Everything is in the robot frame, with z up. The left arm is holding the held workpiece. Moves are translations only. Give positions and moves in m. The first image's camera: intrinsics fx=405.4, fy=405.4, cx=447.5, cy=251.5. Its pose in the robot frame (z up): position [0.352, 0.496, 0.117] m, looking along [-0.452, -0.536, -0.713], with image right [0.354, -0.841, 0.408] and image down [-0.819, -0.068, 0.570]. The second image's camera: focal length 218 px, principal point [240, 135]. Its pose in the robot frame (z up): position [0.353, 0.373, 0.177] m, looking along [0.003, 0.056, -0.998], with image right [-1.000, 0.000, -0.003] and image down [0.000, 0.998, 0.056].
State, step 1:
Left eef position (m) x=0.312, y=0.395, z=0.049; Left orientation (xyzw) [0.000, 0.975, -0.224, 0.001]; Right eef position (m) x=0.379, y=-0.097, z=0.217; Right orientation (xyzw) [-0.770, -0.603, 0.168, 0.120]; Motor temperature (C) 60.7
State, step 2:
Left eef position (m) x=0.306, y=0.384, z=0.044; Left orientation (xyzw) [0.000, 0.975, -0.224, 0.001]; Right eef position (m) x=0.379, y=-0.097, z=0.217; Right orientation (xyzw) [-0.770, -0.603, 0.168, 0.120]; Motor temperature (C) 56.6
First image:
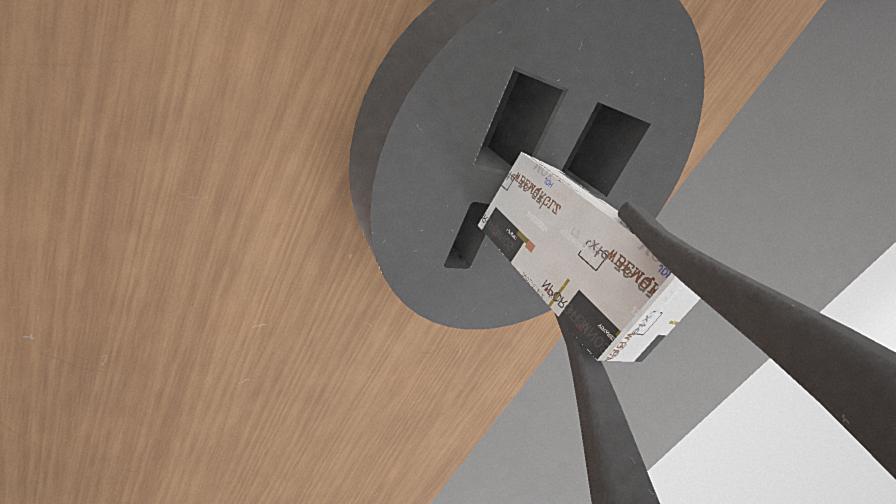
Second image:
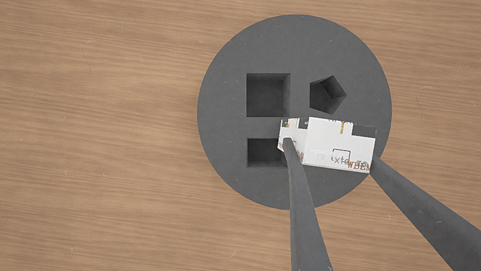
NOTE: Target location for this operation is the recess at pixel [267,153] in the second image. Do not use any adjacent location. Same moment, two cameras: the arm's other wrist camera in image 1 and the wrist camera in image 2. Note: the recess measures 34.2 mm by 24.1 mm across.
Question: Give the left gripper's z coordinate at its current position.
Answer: 0.044

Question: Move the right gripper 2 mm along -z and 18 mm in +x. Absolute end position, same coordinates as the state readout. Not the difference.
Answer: x=0.397, y=-0.097, z=0.215

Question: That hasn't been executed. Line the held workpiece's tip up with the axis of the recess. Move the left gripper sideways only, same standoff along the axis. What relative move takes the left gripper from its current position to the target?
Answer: x=0.026, y=0.014, z=0.000
